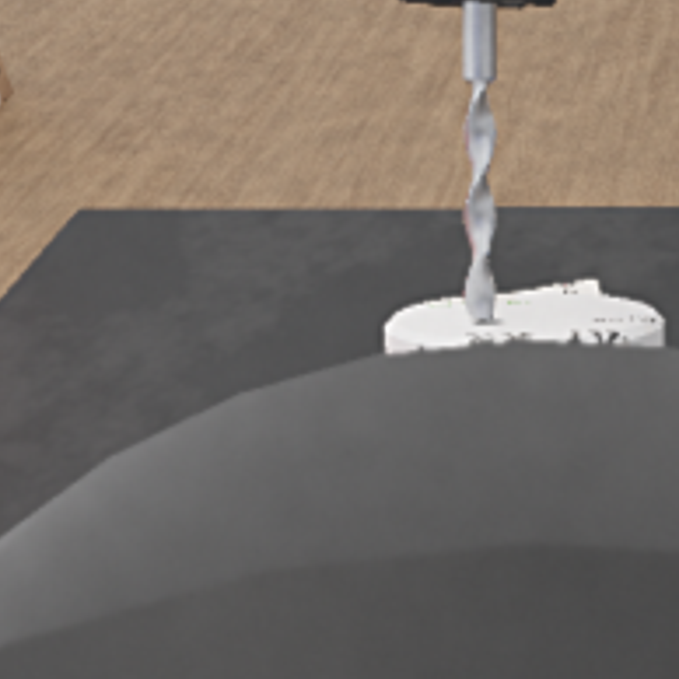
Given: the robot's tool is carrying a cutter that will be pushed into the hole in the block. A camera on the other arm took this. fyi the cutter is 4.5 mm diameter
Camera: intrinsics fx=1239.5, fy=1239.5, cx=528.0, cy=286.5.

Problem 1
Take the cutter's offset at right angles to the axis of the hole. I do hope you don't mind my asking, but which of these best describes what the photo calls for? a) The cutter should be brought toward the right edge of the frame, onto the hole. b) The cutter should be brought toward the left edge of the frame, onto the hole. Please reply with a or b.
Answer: a
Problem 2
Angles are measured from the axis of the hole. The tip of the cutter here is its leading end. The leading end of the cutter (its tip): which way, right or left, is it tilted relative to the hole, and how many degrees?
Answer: Left, 2°
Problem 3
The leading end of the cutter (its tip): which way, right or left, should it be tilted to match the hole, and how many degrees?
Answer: Right, 2°
